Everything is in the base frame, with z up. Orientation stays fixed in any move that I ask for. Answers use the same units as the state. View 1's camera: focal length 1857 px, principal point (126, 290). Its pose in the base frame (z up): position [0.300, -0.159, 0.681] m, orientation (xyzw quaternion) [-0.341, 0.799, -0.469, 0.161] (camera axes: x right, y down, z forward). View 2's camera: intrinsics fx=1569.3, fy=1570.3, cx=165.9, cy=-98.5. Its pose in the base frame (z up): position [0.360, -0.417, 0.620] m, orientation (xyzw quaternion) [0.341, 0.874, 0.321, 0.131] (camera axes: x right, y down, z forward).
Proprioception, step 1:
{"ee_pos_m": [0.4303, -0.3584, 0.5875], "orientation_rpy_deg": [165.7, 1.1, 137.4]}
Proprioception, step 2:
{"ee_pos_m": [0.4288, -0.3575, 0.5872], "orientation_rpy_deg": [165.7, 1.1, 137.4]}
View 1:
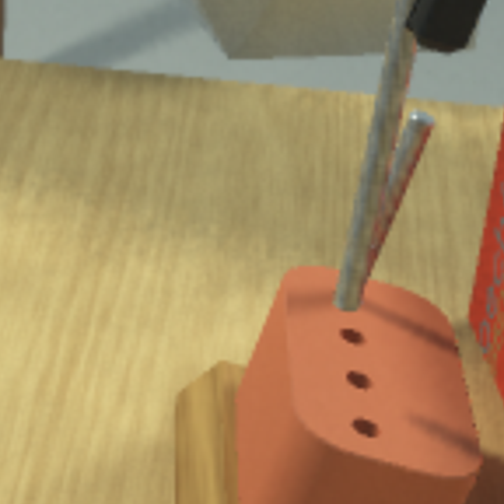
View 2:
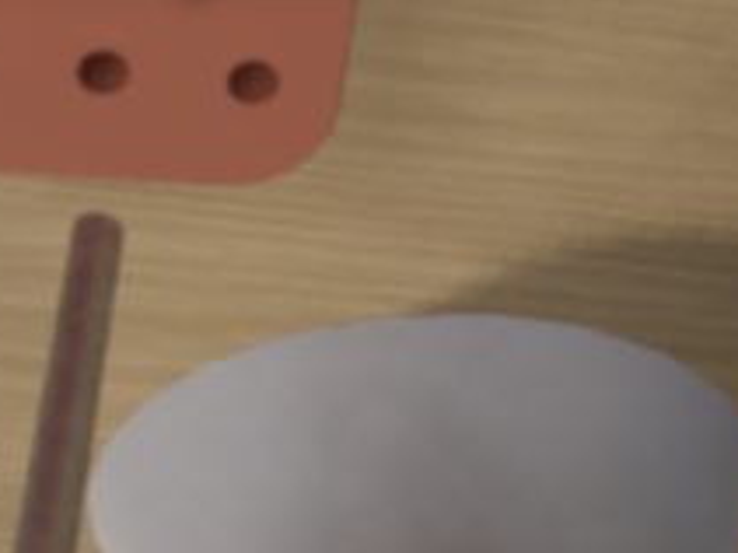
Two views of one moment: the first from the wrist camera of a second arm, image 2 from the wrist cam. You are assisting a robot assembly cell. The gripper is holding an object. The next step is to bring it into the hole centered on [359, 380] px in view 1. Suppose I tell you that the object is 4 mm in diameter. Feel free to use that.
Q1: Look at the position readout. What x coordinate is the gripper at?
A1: 0.4288 m
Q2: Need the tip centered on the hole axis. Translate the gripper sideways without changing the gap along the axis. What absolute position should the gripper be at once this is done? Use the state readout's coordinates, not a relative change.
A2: [0.4245, -0.3619, 0.5858]
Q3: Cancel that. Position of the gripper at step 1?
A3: [0.4303, -0.3584, 0.5875]
